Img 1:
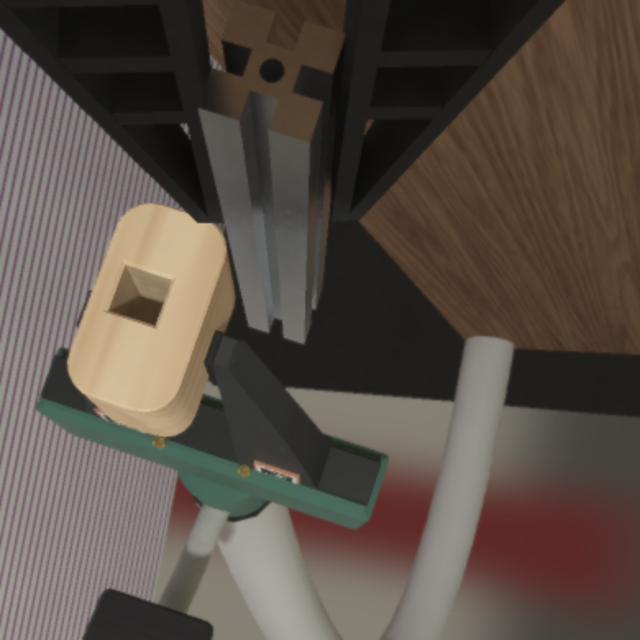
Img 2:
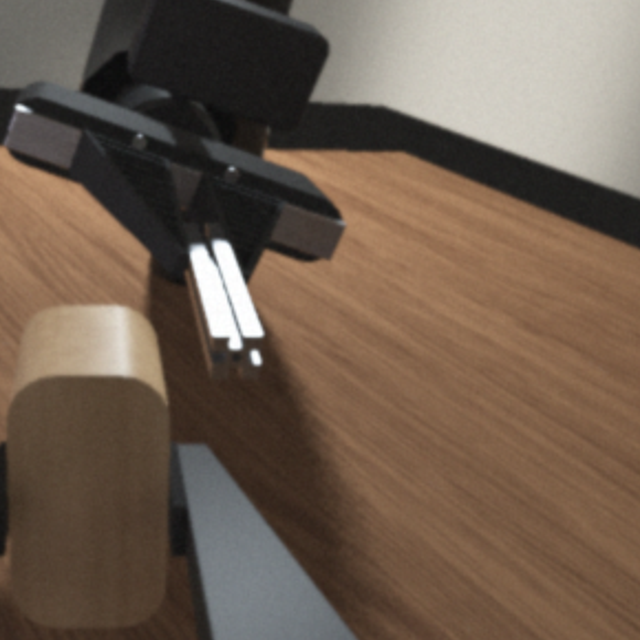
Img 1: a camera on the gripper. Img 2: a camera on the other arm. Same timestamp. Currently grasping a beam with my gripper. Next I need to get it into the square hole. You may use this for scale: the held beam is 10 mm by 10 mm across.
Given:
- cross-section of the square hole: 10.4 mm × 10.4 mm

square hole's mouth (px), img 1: (139, 294)
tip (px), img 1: (285, 308)
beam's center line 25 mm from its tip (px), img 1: (282, 258)
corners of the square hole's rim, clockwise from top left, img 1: (124, 263), (171, 278), (154, 324), (107, 309)
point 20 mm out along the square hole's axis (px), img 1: (120, 255)
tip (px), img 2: (236, 357)
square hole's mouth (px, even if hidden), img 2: (75, 427)
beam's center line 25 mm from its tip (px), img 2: (221, 308)
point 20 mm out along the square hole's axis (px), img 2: (76, 380)
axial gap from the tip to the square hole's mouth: 27.0 mm
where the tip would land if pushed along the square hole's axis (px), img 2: (257, 417)
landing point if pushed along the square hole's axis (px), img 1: (285, 351)
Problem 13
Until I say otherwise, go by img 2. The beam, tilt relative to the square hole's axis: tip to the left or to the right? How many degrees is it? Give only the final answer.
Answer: 1° left
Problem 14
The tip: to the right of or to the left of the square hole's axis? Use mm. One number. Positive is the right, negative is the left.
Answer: 32.4
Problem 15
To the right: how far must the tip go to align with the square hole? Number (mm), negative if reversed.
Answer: -32.4
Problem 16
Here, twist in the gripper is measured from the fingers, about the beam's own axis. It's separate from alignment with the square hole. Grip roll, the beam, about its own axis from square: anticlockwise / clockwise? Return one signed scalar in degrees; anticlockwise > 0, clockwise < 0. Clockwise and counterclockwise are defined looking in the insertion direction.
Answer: -19
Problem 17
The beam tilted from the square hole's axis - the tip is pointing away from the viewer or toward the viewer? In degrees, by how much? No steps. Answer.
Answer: 3° away
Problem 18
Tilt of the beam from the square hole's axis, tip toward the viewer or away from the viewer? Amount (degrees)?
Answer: 3° away
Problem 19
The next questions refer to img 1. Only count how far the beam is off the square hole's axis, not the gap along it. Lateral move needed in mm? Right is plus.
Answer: -25.6 mm
